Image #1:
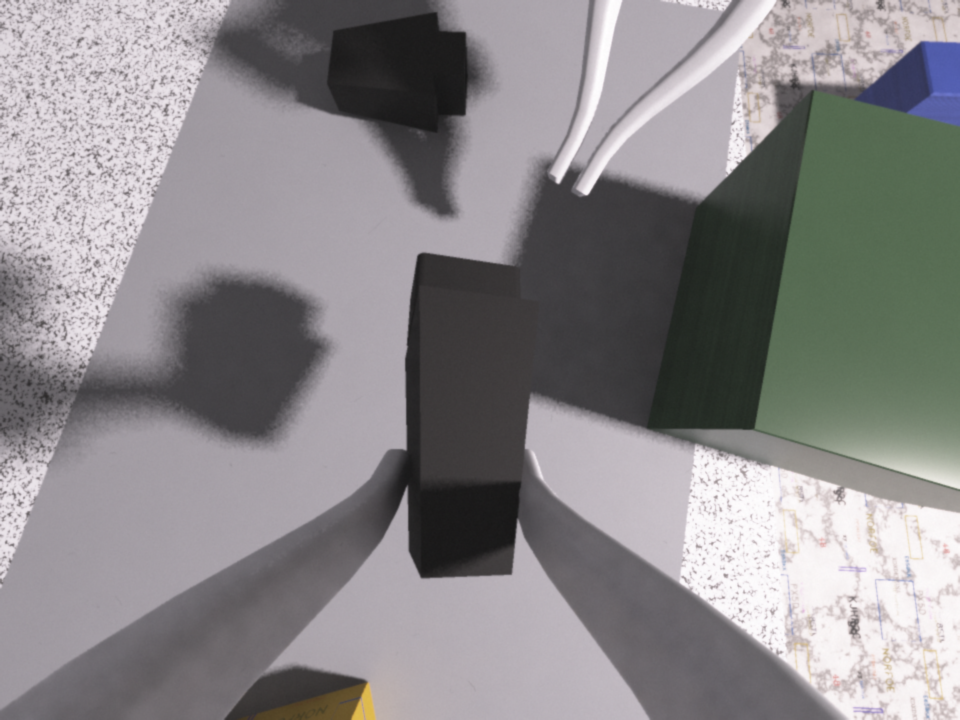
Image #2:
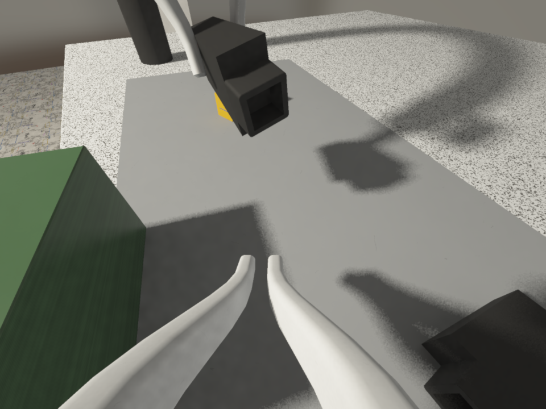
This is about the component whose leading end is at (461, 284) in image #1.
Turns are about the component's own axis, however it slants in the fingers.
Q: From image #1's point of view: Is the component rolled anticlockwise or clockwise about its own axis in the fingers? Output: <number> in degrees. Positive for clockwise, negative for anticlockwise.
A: 14.0

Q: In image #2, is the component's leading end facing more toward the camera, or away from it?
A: Toward
